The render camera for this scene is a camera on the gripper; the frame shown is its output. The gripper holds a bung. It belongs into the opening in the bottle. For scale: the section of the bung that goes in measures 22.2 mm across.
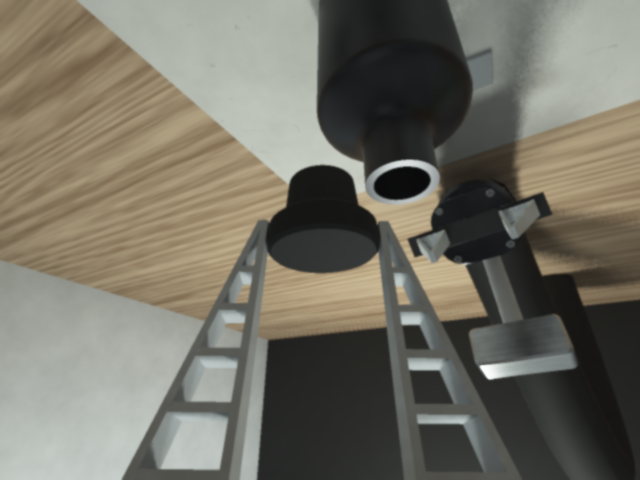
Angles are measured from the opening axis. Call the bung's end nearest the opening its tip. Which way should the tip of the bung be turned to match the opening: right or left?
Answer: Right
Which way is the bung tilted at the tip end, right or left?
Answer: Left
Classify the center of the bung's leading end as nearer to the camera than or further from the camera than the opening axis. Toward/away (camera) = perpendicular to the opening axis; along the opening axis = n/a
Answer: nearer
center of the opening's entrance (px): [401, 184]
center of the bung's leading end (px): [321, 185]
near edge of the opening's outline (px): [403, 166]
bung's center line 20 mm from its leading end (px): [323, 243]
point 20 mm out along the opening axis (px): [407, 226]
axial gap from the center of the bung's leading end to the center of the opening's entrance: 21.2 mm
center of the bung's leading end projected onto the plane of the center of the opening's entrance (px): [322, 135]
